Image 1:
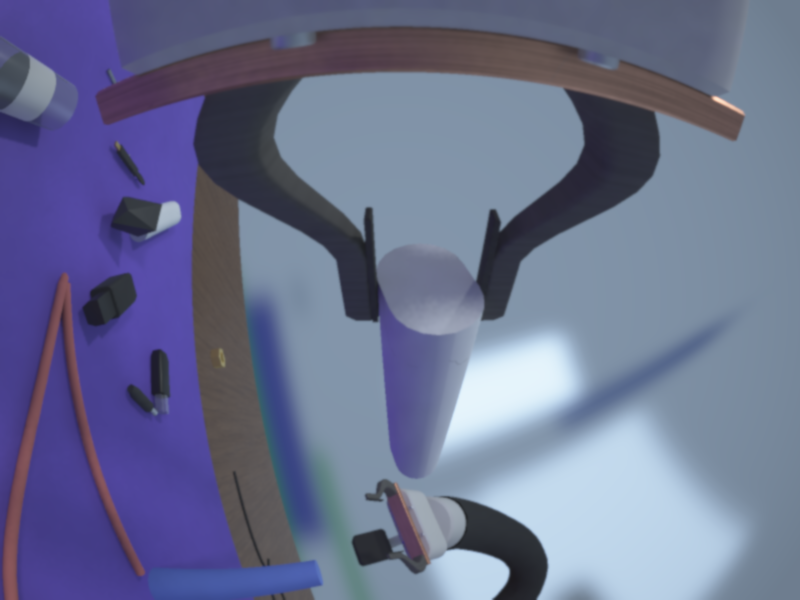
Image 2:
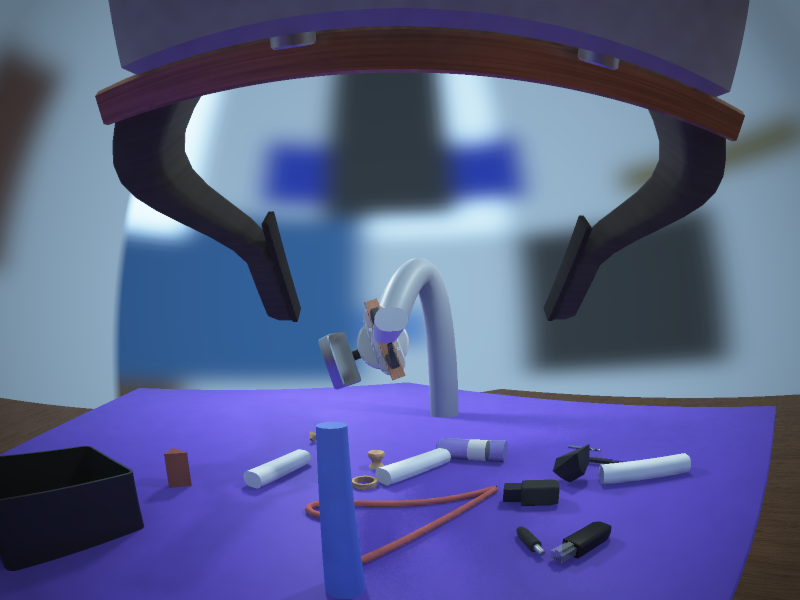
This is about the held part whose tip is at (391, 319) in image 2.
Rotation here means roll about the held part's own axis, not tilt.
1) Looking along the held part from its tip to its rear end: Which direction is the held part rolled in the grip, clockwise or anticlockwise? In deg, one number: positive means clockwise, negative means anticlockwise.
18
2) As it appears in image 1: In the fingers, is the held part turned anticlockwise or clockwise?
Anticlockwise
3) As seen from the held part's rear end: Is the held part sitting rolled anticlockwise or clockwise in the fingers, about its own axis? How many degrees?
18° anticlockwise
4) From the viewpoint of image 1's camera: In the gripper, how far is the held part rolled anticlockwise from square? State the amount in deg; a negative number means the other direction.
18
